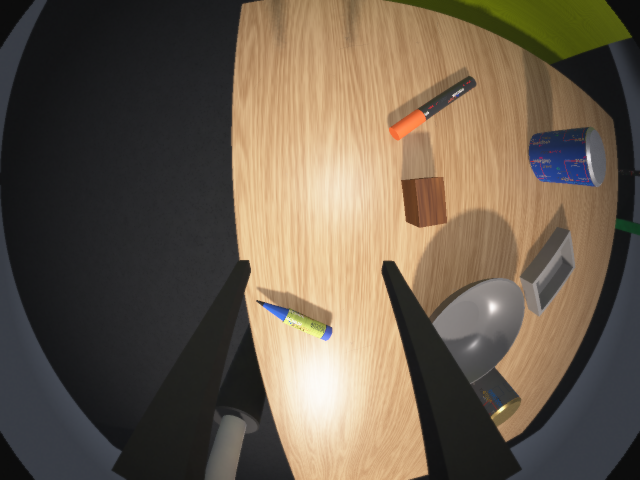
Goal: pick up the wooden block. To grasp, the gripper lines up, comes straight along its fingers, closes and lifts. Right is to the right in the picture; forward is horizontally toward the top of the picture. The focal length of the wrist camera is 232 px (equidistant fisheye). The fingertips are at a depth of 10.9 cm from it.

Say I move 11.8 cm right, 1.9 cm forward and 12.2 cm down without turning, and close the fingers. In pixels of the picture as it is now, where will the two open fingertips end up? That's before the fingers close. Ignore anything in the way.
[400, 205] and [452, 208]

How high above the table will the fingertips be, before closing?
1.3 cm

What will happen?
It's held firmly, and lifts cleanly.

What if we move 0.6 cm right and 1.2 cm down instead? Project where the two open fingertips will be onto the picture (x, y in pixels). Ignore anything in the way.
[267, 257] and [387, 257]

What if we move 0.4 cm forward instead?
[249, 256] and [382, 257]
